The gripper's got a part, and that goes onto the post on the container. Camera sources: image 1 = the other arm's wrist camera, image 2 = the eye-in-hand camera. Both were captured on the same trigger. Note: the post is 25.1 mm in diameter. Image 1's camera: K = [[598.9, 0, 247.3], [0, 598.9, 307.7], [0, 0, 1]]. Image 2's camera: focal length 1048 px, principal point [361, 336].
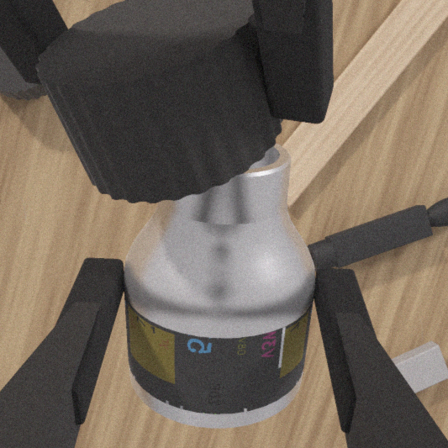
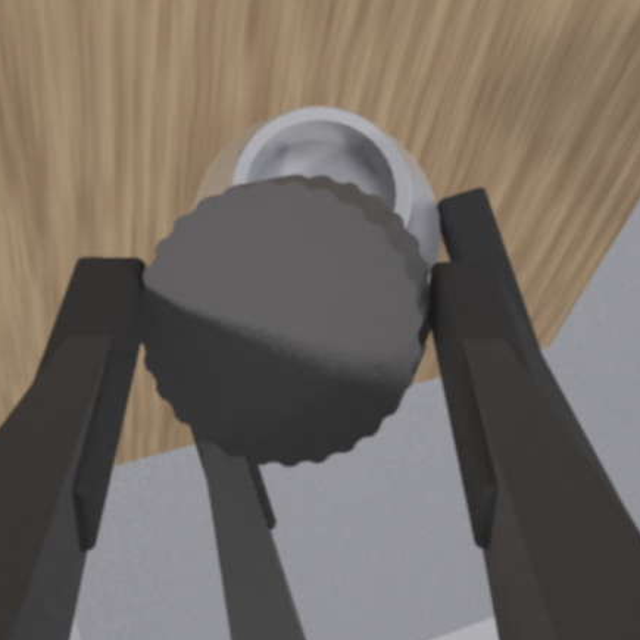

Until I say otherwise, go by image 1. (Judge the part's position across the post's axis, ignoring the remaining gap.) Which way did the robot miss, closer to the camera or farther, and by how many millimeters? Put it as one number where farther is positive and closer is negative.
-14.3 mm

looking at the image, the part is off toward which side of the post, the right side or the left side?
the left side

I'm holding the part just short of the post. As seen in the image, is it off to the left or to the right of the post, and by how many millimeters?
To the left, 7.2 mm

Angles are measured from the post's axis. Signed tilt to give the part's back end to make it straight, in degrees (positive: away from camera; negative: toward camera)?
+13°

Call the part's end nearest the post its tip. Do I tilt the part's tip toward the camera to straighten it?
Yes.

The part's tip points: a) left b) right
b

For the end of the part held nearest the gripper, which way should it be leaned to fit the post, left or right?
right
